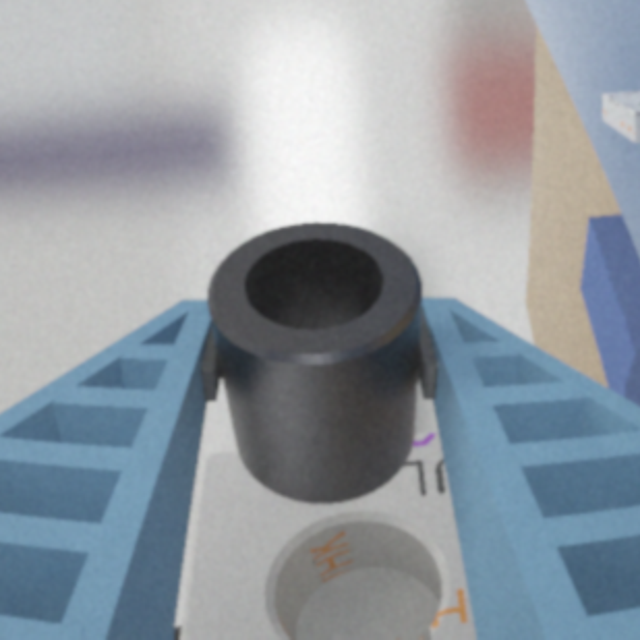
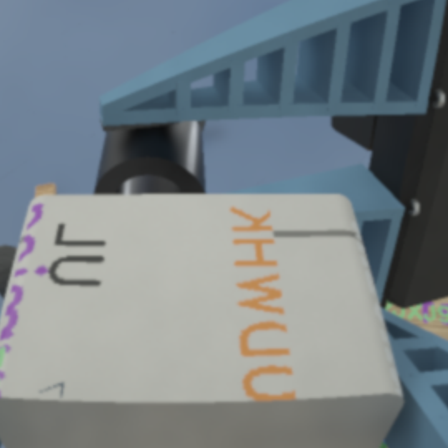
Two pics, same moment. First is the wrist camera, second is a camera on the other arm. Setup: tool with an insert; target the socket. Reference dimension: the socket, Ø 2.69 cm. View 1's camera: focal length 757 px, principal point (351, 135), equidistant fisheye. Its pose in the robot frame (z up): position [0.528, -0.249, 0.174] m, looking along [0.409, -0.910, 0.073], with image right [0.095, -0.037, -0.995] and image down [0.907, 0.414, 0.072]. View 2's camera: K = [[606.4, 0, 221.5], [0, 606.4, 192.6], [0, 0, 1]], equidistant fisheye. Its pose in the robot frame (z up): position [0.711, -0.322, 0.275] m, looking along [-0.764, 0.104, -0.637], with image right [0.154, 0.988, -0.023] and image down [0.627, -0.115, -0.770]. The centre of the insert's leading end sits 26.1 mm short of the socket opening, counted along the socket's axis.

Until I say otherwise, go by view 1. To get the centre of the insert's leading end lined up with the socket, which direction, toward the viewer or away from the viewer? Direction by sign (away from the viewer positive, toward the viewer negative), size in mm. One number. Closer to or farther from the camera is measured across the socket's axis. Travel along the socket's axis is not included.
-13
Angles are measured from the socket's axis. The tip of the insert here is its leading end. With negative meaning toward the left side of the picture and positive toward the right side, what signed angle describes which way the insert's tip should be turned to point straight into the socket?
+6°
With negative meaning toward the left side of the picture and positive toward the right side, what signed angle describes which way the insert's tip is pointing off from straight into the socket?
-6°
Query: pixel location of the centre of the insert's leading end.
(324, 430)
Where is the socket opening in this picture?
(356, 587)
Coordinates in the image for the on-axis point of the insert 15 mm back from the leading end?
(319, 359)
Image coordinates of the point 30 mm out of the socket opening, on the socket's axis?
(326, 491)
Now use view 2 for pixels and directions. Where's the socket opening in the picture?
(211, 300)
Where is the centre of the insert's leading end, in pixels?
(149, 206)
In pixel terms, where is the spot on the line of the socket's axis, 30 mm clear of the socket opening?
(207, 197)
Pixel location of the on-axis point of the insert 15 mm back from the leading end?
(151, 169)
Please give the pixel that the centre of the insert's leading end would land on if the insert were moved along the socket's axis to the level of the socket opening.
(143, 298)
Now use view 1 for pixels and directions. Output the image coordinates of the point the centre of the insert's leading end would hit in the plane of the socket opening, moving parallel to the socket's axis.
(349, 519)
